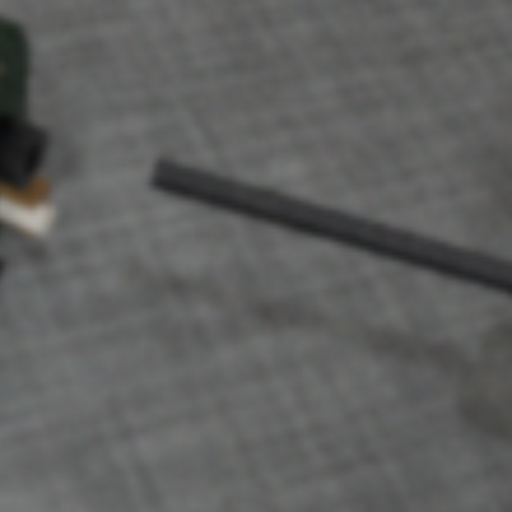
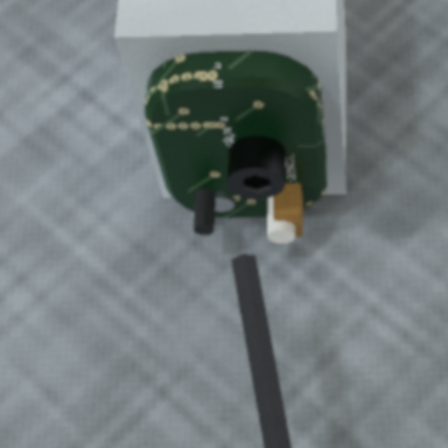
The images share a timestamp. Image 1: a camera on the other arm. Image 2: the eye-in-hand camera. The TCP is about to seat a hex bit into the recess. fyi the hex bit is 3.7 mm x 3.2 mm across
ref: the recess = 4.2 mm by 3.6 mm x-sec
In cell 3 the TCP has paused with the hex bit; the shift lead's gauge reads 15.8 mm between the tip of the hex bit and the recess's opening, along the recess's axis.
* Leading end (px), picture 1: (153, 172)
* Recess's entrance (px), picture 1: (32, 159)
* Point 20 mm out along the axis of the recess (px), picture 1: (182, 223)
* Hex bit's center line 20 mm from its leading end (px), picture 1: (321, 222)
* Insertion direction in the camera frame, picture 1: [-0.89, -0.39, 0.24]
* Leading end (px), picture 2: (243, 259)
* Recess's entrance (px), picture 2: (256, 184)
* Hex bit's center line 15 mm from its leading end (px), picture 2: (262, 365)
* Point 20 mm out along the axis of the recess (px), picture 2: (251, 311)
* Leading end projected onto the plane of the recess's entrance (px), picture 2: (247, 157)
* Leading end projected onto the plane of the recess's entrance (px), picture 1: (32, 121)

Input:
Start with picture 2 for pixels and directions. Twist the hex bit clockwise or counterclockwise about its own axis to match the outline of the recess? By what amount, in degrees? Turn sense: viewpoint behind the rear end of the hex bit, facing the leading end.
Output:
Hard to tell from this view: somewhere between 0 degrees and 29 degrees counterclockwise. I'd look again from closer, or from another side.

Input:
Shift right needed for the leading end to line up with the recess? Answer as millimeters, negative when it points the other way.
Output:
1

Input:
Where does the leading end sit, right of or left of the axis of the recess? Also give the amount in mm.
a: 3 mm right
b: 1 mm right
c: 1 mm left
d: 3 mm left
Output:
c

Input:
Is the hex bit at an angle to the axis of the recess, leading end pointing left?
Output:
Yes

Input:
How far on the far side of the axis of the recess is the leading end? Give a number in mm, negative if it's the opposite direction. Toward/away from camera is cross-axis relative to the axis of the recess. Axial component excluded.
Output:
-7

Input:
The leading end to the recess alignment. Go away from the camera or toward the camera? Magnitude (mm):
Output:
7 mm away
